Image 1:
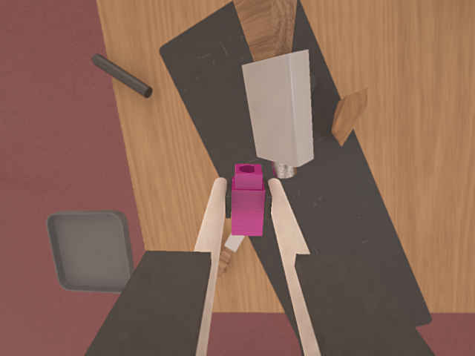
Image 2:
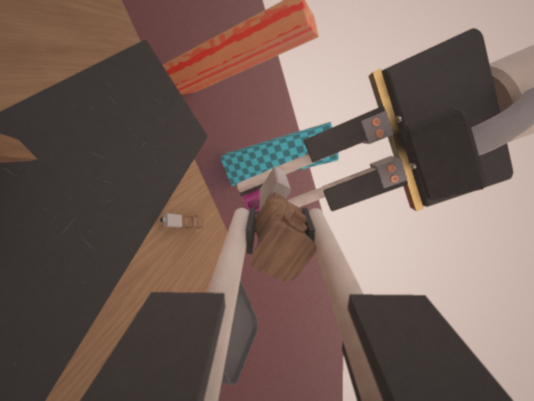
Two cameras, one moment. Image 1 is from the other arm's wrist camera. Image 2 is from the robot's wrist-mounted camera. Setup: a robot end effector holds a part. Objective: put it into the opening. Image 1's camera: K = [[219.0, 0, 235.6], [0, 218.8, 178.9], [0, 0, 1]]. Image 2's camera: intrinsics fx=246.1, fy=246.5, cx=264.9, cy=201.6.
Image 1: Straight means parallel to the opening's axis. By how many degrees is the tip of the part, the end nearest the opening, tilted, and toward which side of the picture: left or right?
12° to the right
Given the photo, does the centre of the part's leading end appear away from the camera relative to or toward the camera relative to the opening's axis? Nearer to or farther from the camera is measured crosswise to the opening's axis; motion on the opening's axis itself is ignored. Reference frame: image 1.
toward
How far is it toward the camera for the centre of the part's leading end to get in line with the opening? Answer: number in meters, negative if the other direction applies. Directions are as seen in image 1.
-0.019
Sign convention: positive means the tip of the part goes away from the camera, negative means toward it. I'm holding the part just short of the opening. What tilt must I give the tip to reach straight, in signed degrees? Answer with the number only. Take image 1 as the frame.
-3
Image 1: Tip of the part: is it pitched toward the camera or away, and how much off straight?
Away, 3°
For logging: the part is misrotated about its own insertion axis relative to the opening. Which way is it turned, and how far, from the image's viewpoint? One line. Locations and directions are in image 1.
counterclockwise 36 degrees
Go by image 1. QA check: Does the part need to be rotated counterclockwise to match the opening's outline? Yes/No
No
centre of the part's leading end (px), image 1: [285, 173]
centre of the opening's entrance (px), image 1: [248, 168]
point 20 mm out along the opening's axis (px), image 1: [249, 126]
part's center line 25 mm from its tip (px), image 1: [277, 106]
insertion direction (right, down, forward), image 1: [-0.01, 0.90, 0.43]
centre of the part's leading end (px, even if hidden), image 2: [271, 178]
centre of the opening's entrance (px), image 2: [253, 203]
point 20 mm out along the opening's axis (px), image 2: [250, 211]
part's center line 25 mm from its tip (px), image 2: [273, 191]
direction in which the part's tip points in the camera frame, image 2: [-0.02, -0.41, 0.91]
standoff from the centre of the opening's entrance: 0.007 m
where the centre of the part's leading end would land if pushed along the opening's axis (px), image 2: [272, 177]
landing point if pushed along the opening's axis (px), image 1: [283, 189]
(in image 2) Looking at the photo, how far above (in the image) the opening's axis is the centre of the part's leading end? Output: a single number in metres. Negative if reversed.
0.020
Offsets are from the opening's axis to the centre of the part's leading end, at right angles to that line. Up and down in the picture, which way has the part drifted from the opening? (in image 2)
Up
